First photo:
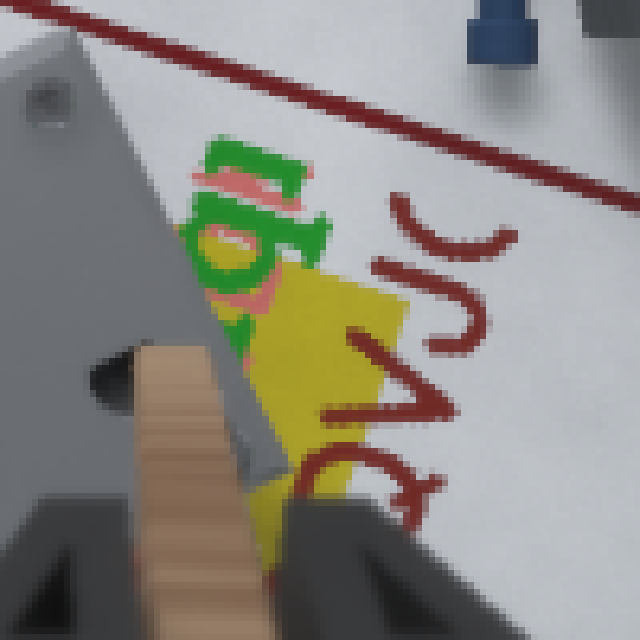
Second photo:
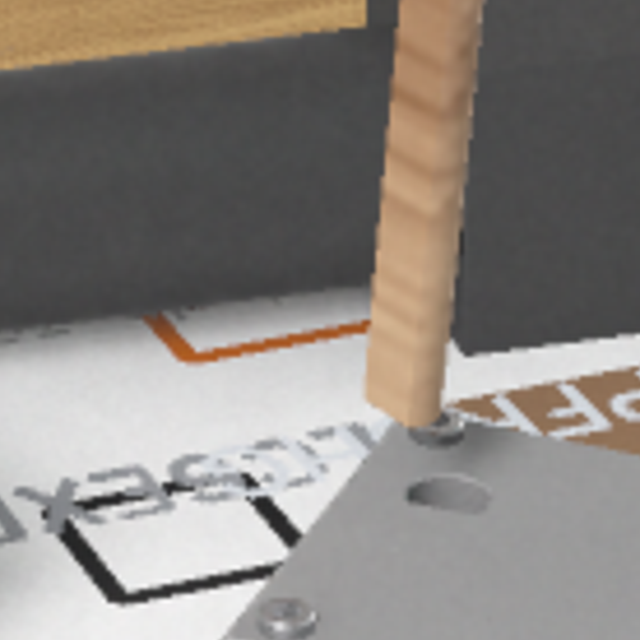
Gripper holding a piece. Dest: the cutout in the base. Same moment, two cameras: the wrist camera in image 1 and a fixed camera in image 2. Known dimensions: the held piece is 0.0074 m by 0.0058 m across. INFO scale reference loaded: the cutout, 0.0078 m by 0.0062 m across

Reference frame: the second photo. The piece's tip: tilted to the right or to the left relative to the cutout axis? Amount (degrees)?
4° left
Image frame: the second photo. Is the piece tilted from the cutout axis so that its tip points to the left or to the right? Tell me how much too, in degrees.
4° left
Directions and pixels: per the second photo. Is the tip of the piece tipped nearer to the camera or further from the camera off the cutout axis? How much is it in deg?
1° further
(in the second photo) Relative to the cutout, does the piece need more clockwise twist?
No.
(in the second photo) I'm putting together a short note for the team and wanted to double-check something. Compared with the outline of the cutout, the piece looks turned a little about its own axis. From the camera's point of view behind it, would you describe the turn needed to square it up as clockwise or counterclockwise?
Counterclockwise
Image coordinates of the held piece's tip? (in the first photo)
(172, 367)
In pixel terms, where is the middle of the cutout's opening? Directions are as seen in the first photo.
(127, 376)
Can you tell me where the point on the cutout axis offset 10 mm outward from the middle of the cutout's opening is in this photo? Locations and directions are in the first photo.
(135, 401)
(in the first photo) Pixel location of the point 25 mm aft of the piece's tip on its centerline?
(184, 451)
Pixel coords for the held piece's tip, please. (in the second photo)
(401, 409)
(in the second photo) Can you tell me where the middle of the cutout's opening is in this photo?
(448, 496)
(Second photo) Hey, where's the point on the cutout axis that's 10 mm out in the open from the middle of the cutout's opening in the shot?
(451, 402)
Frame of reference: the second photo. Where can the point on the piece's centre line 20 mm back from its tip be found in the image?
(419, 221)
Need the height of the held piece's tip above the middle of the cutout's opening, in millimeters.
8.6
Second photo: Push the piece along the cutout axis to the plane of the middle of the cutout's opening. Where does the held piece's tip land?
(399, 491)
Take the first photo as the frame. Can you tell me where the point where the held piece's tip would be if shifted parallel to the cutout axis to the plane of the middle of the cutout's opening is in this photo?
(164, 348)
